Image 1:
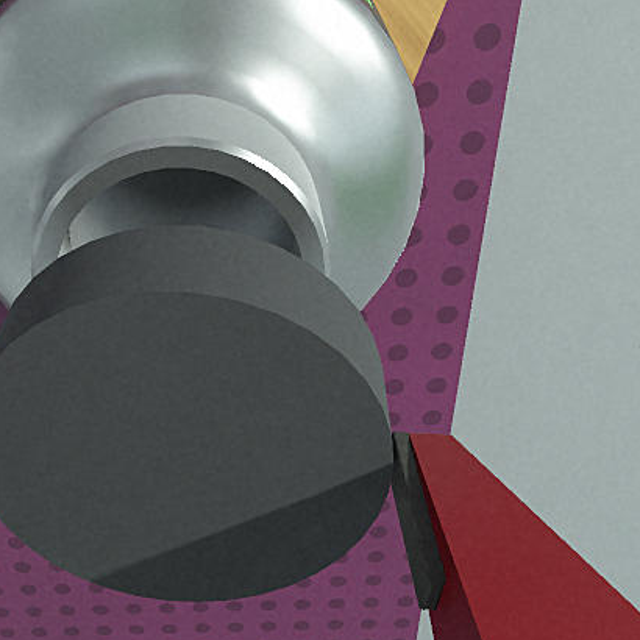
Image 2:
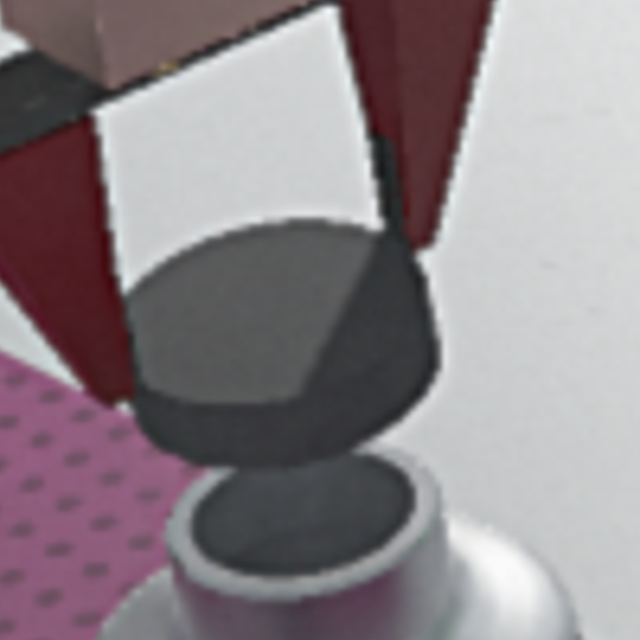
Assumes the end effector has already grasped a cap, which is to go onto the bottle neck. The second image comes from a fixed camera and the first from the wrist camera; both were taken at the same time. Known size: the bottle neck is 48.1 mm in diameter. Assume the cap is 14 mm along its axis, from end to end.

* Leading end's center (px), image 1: [186, 396]
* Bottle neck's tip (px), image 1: [180, 283]
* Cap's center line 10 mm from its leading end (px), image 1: [180, 446]
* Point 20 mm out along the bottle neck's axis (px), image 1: [177, 357]
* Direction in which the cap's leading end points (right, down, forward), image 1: [0.08, -0.66, 0.75]
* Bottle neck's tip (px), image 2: [303, 511]
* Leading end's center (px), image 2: [286, 375]
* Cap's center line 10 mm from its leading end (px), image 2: [275, 329]
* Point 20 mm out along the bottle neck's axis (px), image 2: [285, 417]
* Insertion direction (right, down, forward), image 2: [0.02, 0.83, 0.56]
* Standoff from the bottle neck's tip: 28.3 mm
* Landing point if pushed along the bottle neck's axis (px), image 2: [311, 509]
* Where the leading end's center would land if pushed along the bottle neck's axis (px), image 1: [188, 287]
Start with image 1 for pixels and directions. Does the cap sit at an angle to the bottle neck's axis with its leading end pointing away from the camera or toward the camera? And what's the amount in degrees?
Toward, 2 deg
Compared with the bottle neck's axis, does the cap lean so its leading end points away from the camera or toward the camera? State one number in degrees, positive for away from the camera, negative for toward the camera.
-2
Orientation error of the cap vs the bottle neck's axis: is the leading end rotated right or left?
Right
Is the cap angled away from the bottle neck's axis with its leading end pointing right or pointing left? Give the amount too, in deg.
Right, 3 deg
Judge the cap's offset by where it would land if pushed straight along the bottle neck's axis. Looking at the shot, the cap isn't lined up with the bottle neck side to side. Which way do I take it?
Left
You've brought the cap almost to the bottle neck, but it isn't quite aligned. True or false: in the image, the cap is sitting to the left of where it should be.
False
